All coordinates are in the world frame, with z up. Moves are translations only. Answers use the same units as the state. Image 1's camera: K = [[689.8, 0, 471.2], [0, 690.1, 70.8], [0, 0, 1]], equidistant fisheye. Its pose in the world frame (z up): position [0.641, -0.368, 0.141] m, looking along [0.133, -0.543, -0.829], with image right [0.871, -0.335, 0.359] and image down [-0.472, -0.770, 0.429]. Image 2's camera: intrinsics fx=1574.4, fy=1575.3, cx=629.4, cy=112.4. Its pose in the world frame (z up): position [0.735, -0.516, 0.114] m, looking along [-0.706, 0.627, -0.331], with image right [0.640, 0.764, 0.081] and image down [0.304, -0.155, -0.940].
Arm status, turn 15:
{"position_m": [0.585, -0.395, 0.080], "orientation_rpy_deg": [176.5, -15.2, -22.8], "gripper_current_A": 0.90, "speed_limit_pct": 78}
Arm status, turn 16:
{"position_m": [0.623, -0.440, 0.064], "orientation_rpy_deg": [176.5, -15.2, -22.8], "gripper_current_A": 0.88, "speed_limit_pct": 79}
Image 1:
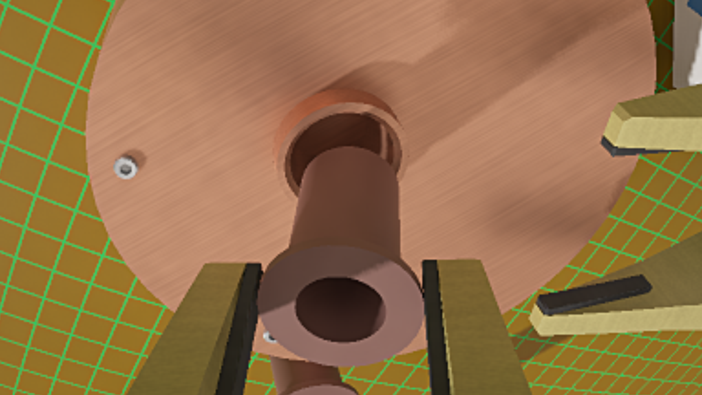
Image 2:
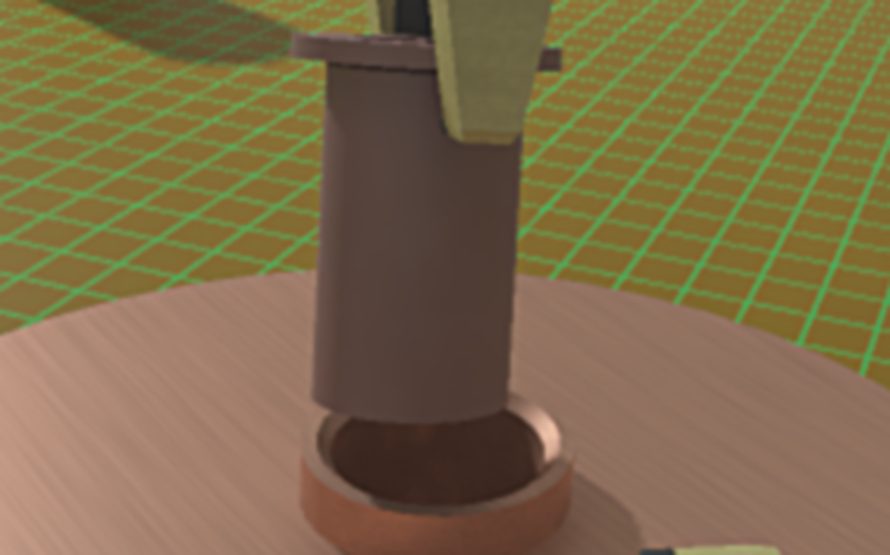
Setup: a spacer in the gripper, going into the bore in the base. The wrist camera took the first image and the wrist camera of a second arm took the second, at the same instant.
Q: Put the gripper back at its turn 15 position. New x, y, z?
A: [0.585, -0.395, 0.080]
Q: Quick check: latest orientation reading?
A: [176.5, -15.2, -22.8]
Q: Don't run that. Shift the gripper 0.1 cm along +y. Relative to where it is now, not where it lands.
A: [0.000, 0.001, 0.000]
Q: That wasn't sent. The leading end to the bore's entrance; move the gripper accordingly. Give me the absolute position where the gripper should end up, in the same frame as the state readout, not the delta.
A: [0.624, -0.437, 0.059]
